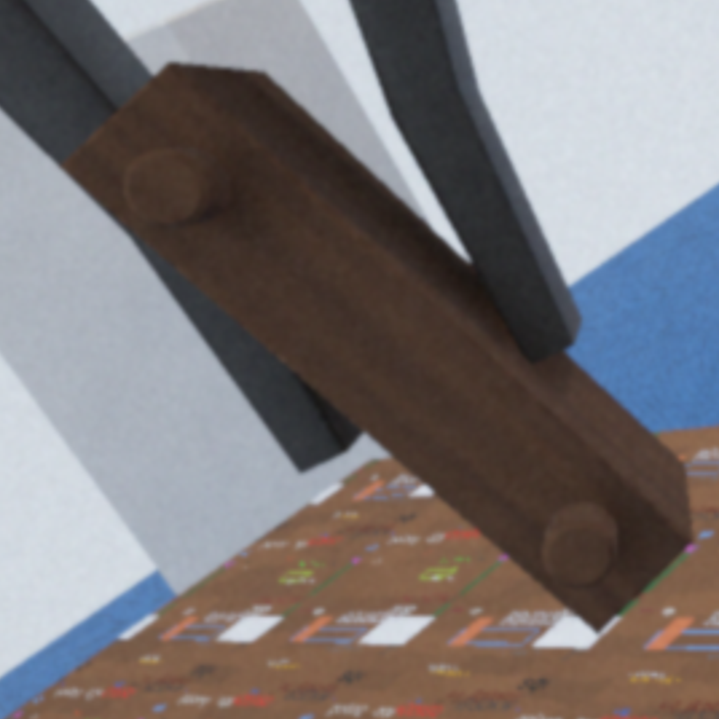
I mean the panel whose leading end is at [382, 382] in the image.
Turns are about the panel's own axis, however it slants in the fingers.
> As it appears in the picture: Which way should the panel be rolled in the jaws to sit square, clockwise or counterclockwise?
clockwise

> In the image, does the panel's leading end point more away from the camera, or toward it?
toward

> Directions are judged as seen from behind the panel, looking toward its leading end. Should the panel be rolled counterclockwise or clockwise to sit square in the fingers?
counterclockwise

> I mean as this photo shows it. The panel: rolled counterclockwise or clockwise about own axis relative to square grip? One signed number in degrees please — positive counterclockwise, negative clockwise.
+19
